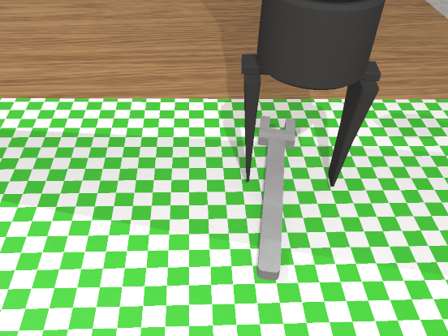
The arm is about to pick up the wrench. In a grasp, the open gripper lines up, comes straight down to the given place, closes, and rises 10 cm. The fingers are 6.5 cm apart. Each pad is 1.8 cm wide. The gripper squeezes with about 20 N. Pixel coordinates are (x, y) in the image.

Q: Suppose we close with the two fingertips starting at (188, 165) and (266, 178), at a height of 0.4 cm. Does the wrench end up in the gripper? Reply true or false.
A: false
